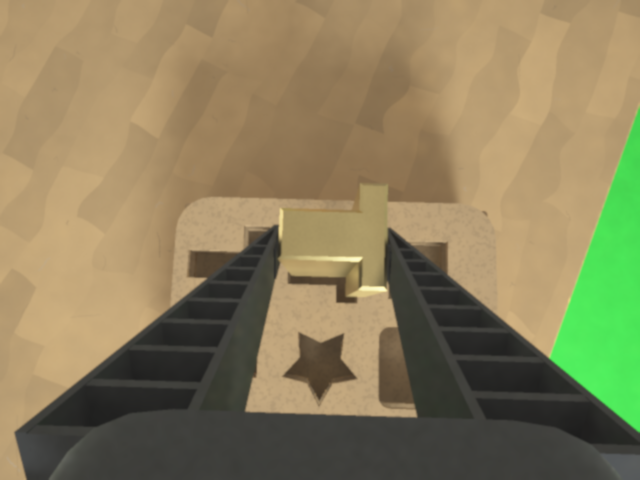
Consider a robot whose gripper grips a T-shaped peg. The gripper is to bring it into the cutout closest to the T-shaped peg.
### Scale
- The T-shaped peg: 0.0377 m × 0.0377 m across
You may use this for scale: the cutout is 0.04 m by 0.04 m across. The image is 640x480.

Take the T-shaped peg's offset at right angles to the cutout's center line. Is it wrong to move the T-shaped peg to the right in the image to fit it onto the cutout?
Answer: Yes
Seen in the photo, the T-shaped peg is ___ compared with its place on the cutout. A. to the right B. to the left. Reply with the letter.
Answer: A
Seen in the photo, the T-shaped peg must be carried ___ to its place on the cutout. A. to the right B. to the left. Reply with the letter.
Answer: B
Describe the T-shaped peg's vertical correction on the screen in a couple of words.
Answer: Move it down
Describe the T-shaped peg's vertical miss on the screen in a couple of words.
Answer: Too far up
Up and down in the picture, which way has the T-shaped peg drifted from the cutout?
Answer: Up
